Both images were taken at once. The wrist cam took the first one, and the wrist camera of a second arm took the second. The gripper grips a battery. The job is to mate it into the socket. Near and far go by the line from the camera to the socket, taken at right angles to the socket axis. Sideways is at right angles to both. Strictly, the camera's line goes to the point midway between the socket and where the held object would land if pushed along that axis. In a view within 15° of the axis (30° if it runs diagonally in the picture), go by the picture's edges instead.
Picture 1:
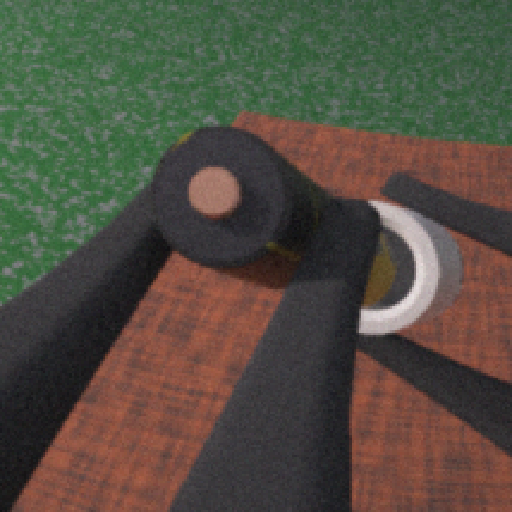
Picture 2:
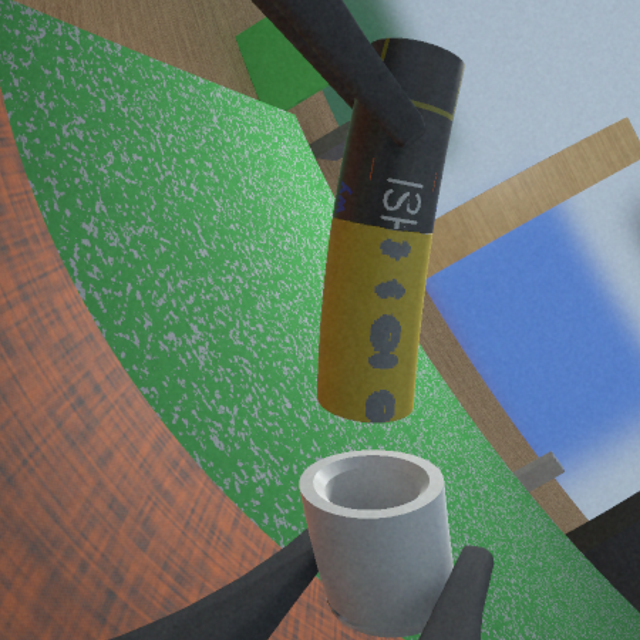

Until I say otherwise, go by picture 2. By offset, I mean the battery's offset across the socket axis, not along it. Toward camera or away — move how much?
0.6 mm away from the camera.
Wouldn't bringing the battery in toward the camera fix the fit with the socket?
No
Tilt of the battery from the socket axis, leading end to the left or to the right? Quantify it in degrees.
left, 7°
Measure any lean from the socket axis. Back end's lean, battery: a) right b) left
a
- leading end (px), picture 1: (347, 264)
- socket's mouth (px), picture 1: (367, 267)
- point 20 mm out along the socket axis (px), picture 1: (327, 265)
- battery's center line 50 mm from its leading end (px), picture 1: (218, 195)
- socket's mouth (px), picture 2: (371, 479)
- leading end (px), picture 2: (365, 403)
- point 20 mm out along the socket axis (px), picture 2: (359, 354)
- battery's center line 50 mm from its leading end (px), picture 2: (417, 54)
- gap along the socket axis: 12.8 mm
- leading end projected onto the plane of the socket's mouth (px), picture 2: (373, 481)
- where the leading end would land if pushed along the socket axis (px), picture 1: (371, 265)
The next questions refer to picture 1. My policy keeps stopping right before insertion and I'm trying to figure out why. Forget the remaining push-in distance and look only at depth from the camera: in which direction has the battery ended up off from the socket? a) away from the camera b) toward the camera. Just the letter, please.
b
